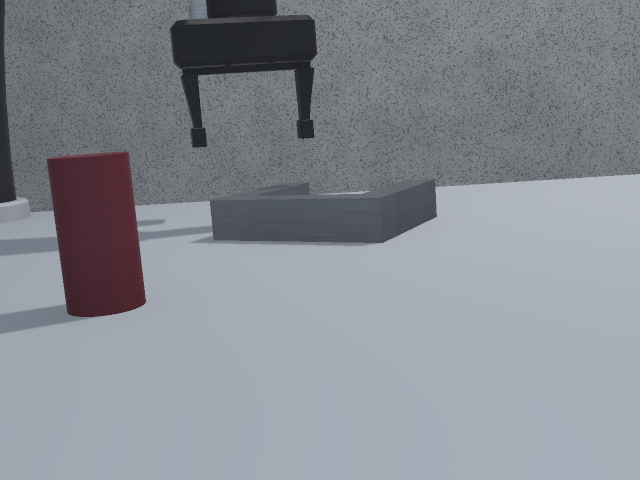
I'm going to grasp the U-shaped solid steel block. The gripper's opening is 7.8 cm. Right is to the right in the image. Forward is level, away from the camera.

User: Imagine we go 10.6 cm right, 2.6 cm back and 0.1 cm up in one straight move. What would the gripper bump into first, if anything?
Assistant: Nothing
